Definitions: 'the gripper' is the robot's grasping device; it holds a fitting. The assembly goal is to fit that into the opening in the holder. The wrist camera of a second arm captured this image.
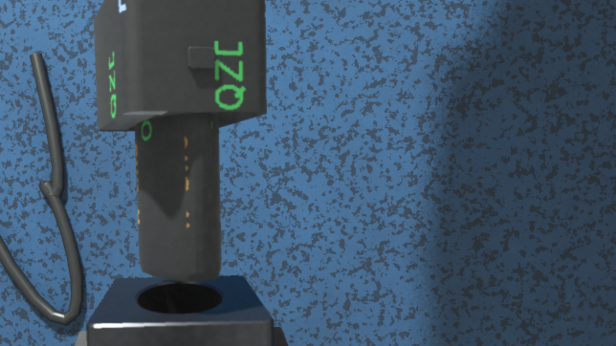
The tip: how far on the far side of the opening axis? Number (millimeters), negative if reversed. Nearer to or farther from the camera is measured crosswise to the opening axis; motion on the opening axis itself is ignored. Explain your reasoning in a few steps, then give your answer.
Tip at (178, 270), opening at (179, 295)
Gap along the axis ≈ 6.1 mm
Pushed straight in, it lands at (178, 300)
Its miss has a component of 5.5 px towards the camera
Scale that way ≈ 0.94 px/mm
Offset = 5.5 / 0.94 = 5.9 mm
=> -5.9
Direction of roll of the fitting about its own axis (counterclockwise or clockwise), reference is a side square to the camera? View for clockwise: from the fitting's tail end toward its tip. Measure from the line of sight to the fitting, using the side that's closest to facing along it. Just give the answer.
counterclockwise
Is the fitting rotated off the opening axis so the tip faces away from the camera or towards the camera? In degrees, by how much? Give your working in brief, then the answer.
Tip at (178, 270)
30 mm back along its center line: (174, 115)
If it were straight, that would be at (174, 115)
The difference has a component of 0.2 px away from the camera
At about 0.54 px/mm, that's 0.2 / 0.54 = 0.4 mm
Its tail end leans asin(0.4 / 30) = 1° that way, so its tip points towards the camera
=> 1° towards
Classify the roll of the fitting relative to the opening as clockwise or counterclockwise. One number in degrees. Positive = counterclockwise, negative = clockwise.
16
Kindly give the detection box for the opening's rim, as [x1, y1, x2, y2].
[137, 281, 221, 313]
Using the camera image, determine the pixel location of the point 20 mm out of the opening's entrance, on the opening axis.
(177, 198)
